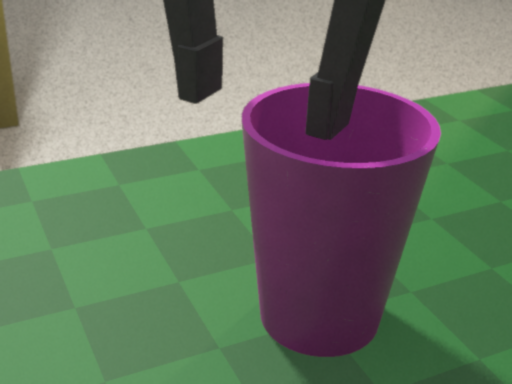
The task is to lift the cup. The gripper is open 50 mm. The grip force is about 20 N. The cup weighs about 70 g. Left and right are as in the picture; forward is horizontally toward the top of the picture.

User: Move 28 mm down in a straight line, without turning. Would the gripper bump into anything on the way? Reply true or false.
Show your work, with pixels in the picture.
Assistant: Path of the gripper's tip: (261, 110) to (258, 169)
Height above the table: 95 mm to 67 mm
Nothing is in the way.
Answer: false
